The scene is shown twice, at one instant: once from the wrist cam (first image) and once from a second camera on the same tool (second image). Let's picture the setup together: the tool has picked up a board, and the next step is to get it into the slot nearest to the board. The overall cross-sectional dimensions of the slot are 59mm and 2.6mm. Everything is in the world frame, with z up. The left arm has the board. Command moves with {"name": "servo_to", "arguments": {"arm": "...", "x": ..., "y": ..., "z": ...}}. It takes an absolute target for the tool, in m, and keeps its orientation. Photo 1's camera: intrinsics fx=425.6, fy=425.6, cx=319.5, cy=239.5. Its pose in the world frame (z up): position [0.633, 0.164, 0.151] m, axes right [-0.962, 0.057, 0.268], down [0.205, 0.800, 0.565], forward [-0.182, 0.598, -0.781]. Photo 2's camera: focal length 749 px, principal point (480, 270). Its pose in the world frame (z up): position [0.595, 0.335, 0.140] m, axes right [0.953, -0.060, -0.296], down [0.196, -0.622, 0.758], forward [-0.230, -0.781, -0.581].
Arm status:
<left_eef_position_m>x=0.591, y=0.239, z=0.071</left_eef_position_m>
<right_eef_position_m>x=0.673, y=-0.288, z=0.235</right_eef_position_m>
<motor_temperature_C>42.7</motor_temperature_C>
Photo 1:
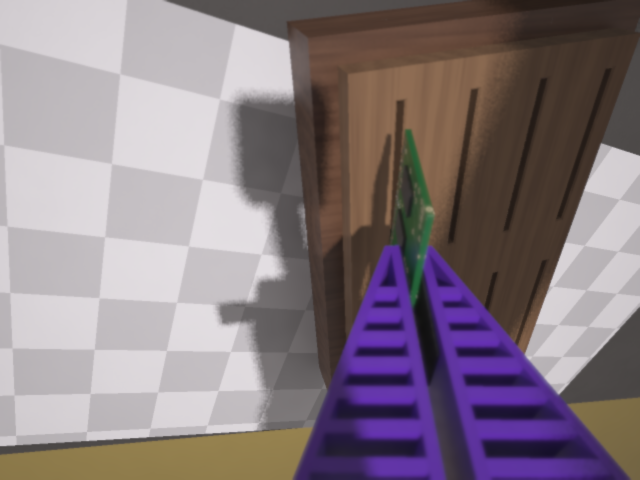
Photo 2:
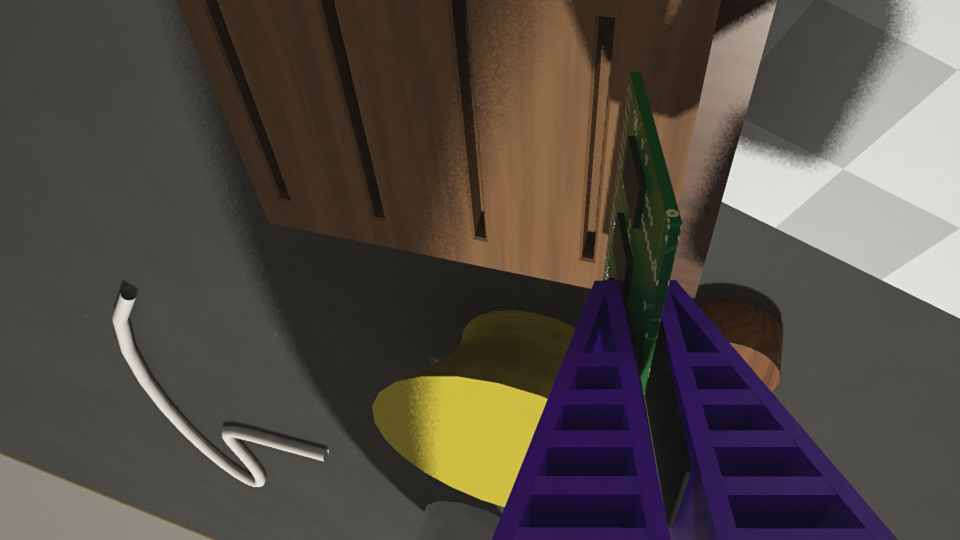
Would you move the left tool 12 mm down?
{"name": "servo_to", "arguments": {"arm": "left", "x": 0.591, "y": 0.239, "z": 0.059}}
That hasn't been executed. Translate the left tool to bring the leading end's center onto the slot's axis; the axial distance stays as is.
{"name": "servo_to", "arguments": {"arm": "left", "x": 0.585, "y": 0.239, "z": 0.071}}
